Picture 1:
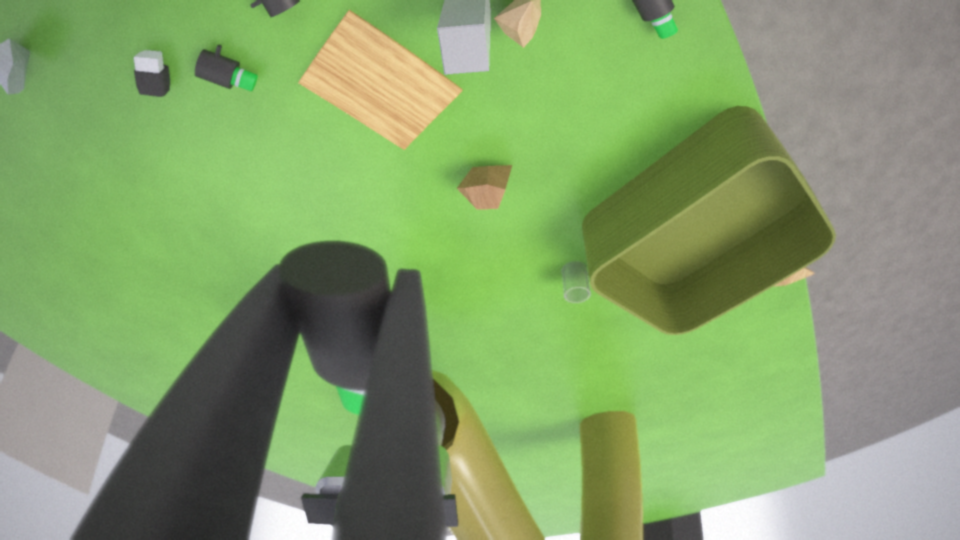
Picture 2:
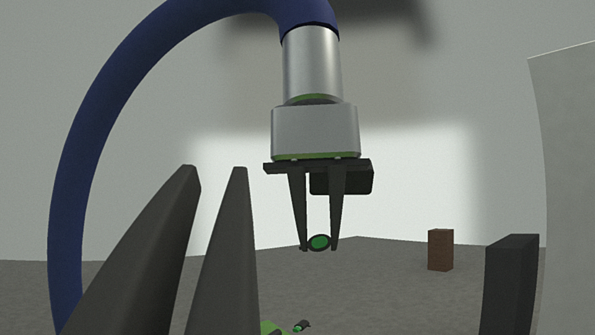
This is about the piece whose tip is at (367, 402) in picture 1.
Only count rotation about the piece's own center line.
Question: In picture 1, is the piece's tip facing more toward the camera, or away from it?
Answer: Away
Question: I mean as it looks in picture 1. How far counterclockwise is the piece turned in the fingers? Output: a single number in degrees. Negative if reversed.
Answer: -13
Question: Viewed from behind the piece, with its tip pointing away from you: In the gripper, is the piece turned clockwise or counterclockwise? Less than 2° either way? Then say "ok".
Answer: Clockwise
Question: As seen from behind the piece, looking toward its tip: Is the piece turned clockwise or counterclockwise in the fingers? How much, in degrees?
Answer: 13° clockwise
